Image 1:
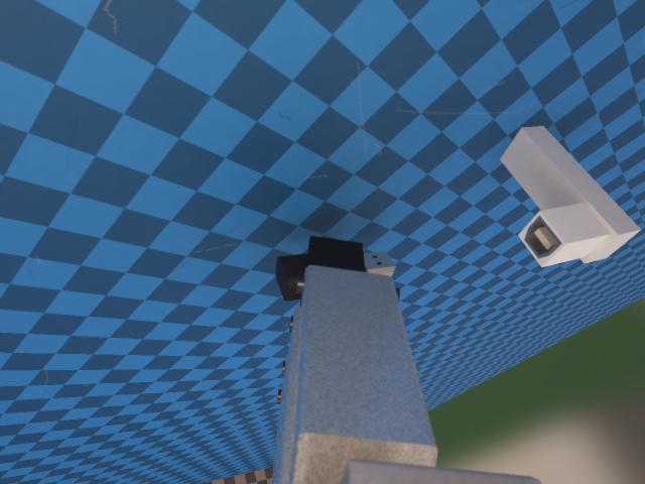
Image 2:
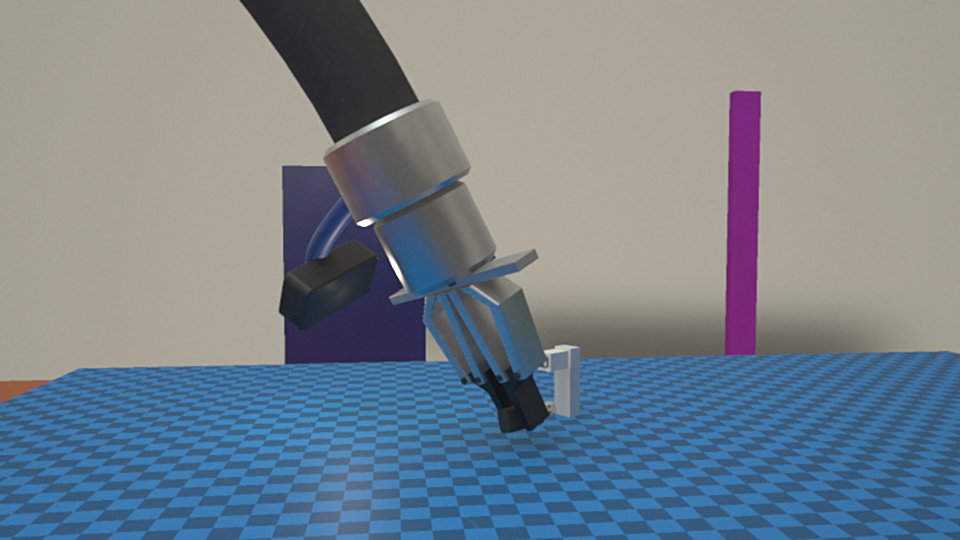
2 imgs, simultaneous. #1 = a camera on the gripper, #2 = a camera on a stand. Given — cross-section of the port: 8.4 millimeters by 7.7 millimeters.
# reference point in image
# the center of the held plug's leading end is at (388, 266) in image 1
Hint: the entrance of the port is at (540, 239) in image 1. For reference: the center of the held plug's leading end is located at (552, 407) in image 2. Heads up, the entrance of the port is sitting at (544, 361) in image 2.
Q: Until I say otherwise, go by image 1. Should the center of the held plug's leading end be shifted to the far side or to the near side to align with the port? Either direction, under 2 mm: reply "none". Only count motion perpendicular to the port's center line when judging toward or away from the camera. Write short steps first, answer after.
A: Image 1: leading end at (388, 266), port at (540, 239)
Image 2: leading end at (552, 407), port at (544, 361)
Let g be the gap along the axis, d the offset away from image 1's camera, and s the offset downward in image 1
s ≈ -1.5 mm
In image 1 it looks 49.4 mm out along the axis: 0.68 g + 0.74 d + 0.01 s = 49.4
In image 2 it looks 0.1 mm out along the axis: 0.71 g - 0.52 d - 0.48 s = 0.1
Solving: g = 28.7 mm, d = 40.4 mm
Final answer: Near side

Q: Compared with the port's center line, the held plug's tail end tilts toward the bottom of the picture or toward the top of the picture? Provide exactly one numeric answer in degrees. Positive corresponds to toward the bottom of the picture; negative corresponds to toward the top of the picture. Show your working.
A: Leading end at (388, 266)
30 mm back along its center line: (309, 275)
If it were straight, that would be at (310, 282)
The difference has a component of 6.8 px toward the top of the picture
At about 3.02 px/mm, that's 6.8 / 3.02 = 2.3 mm
Its tail end leans asin(2.3 / 30) = 4° that way, so its leading end points toward the bottom of the picture
Final answer: -4

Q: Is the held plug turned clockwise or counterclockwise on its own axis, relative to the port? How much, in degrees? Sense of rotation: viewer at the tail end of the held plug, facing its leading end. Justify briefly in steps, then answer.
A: Across its leading end, its midline runs from (383, 258) to (393, 273)
Matched to the port, that would run from (384, 257) to (392, 275)
So it's rolled about 13° counterclockwise
Final answer: 13 degrees counterclockwise

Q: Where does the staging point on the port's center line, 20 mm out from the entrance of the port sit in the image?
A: (487, 250)

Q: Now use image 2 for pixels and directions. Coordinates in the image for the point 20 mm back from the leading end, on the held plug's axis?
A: (528, 414)

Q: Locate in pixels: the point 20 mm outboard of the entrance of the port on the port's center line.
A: (523, 365)

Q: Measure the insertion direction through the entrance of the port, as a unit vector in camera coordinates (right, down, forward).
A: [0.75, -0.04, 0.66]

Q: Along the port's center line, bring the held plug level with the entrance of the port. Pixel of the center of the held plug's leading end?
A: (583, 400)

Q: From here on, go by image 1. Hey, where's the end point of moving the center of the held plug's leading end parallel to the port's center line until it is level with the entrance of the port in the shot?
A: (454, 252)
